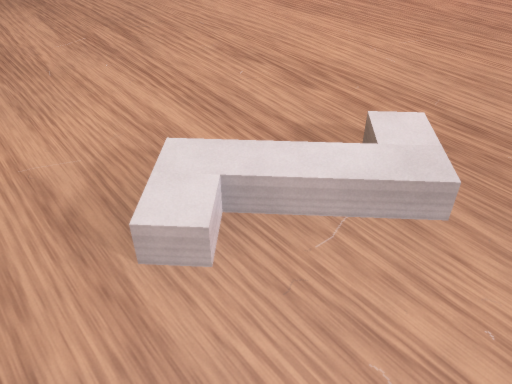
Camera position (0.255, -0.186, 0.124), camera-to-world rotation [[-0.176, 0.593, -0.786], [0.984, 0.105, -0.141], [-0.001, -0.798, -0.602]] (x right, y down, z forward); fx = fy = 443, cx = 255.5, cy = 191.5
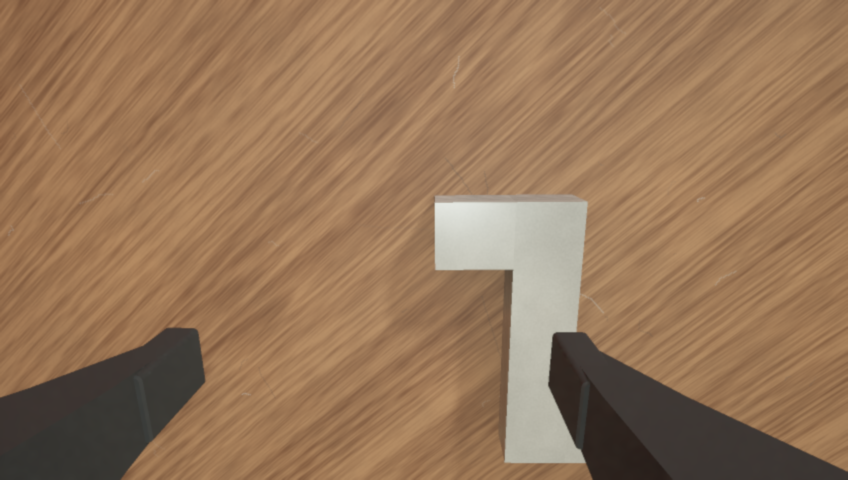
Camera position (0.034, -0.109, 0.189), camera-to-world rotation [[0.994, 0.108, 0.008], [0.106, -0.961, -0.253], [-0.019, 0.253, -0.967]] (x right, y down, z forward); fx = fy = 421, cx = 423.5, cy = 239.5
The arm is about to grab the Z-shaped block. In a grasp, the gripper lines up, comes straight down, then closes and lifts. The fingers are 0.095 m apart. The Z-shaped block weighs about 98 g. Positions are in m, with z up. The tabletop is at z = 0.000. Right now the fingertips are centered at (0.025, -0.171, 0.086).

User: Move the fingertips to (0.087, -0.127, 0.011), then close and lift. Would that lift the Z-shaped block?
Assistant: No.
